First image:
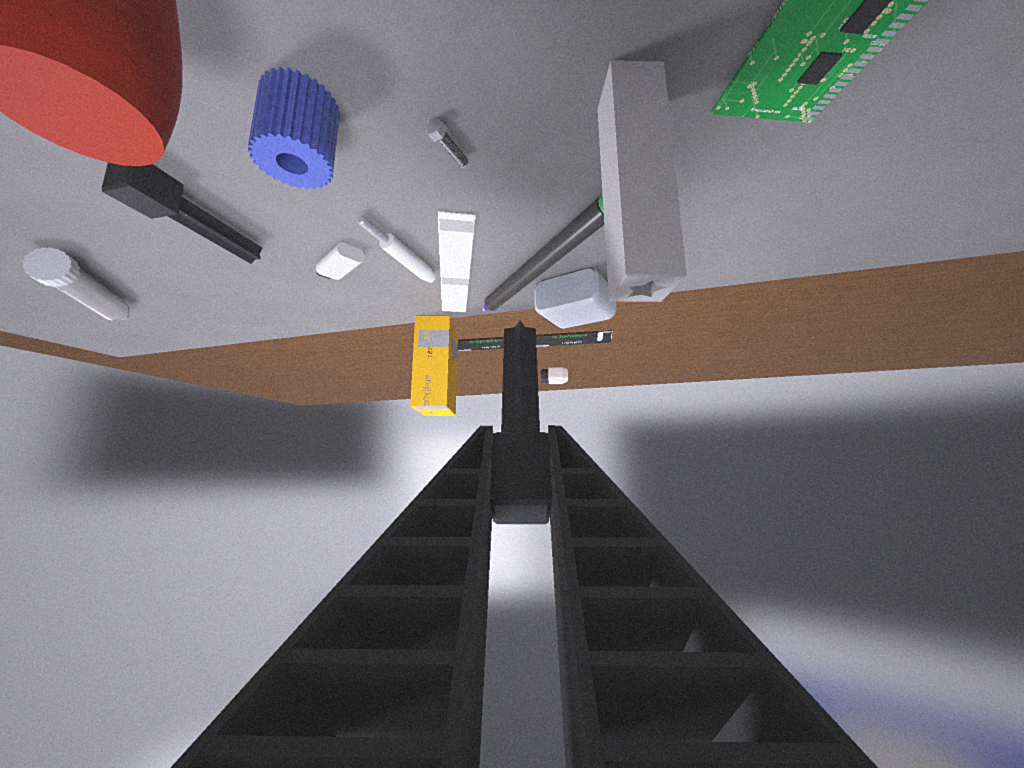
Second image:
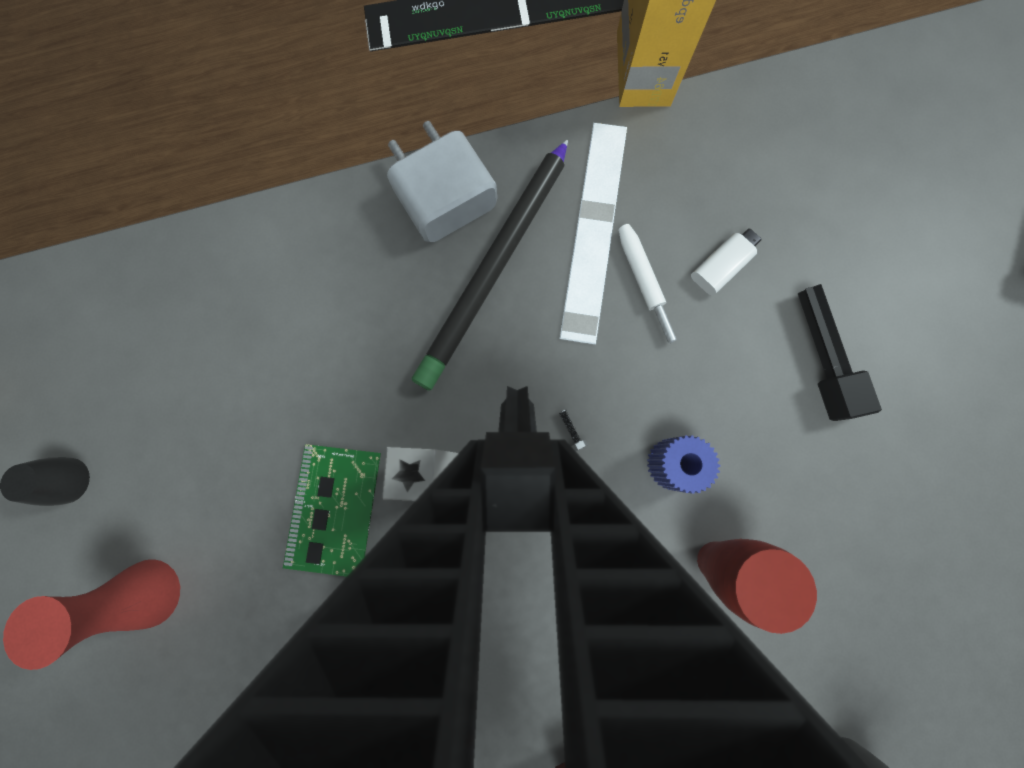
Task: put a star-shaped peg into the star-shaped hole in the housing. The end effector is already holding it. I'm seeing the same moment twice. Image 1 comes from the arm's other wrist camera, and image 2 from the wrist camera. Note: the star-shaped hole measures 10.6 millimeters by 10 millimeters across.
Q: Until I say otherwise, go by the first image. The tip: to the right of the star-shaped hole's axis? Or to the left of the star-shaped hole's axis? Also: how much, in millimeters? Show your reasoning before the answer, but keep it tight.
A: Tip at (520, 331), star-shaped hole at (645, 289)
Gap along the axis ≈ 3.3 mm
Pushed straight in, it lands at (519, 322)
Its miss has a component of 125.4 px to the left
Scale that way ≈ 3.45 px/mm
Offset = 125.4 / 3.45 = 36.3 mm
Answer: 36.3 mm left
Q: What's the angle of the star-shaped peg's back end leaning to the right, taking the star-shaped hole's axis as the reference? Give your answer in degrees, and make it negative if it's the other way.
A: 4
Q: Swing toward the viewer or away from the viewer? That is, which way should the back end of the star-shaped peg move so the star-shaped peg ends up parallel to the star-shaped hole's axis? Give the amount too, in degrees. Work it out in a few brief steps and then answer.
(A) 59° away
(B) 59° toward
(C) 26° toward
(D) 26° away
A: If it were straight, the star-shaped peg would be seen about 70° from end-on
It's seen about 44° from end-on
Its back end leans 70 - 44 = 26° toward the viewer, so its tip points away from the viewer
Answer: D
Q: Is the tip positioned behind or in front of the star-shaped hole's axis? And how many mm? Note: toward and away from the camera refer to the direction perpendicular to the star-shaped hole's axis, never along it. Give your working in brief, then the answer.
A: The first image: tip at (520, 331), star-shaped hole at (645, 289)
The second image: tip at (517, 398), star-shaped hole at (408, 474)
Let g be the gap along the axis, d the offset away from the first image's camera, and s the offset to the right in the first image
s ≈ -36.4 mm
In the first image it looks 7.5 mm out along the axis: 0.91 g + 0.4 d + 0.07 s = 7.5
In the second image it looks -19.2 mm across the axis (down is positive): -1.0 d + 0.05 s = -19.2
Solving: g = 3.4 mm, d = 17.4 mm
Answer: 17.4 mm behind
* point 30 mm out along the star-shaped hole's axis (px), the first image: (654, 401)
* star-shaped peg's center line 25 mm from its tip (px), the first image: (520, 393)
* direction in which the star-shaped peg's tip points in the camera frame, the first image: [0.01, -0.77, 0.63]
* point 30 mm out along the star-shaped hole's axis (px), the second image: (380, 477)
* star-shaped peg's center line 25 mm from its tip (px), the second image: (517, 430)
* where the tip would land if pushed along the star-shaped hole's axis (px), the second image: (517, 400)
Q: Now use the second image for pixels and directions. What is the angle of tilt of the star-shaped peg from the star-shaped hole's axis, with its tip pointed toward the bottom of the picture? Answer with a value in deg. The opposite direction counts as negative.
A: -26
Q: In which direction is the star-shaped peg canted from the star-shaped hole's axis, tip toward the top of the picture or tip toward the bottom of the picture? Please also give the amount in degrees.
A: 26° up
